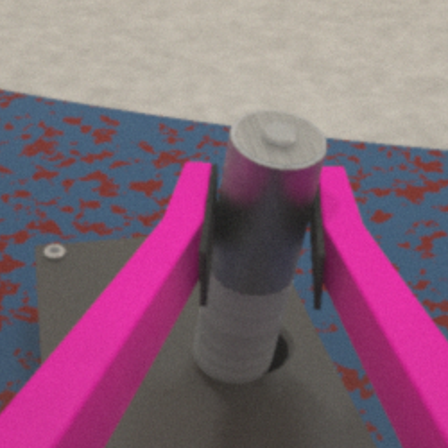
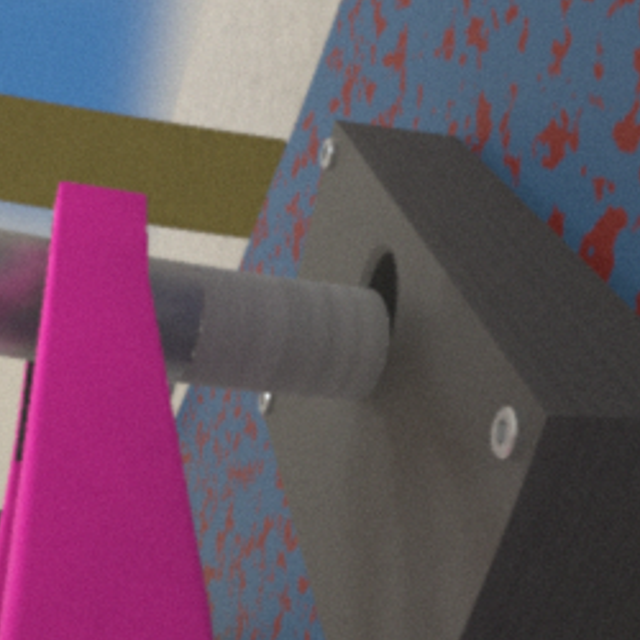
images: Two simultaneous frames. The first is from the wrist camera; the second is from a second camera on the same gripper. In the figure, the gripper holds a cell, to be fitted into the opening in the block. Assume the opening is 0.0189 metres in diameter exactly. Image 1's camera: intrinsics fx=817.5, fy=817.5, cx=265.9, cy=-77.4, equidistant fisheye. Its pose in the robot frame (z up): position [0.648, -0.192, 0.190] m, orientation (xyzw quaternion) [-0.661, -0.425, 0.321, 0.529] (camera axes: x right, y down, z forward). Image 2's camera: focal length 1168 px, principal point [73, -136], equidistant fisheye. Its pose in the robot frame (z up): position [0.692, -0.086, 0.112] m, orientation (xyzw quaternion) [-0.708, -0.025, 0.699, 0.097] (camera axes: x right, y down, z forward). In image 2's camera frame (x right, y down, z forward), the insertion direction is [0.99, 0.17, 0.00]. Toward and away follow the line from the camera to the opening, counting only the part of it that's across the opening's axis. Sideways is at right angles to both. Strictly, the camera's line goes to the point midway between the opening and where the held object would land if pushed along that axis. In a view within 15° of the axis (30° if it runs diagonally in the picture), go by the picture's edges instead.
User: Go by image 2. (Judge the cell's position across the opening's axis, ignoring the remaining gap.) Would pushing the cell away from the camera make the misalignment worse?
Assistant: No

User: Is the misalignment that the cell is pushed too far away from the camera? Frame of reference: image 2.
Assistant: No

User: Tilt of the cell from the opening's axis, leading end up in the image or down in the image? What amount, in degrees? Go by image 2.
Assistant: 1 degree down

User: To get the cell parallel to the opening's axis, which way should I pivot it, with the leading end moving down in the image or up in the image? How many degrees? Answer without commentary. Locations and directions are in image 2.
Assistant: 1 degree up

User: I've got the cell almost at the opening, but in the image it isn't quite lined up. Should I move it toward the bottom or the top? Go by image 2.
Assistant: top

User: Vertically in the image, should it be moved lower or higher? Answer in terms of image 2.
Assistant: Higher

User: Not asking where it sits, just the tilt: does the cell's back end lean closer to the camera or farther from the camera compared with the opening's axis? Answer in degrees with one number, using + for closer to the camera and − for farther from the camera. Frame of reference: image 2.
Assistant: 11
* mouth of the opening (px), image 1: [249, 345]
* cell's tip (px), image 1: [232, 353]
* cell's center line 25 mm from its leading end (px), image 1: [247, 283]
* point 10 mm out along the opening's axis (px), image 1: [249, 314]
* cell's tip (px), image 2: [361, 345]
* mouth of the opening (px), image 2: [374, 308]
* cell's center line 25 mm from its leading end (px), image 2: [215, 327]
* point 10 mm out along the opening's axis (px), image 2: [314, 302]
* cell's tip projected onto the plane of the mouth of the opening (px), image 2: [371, 346]
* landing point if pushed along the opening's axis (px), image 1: [232, 358]
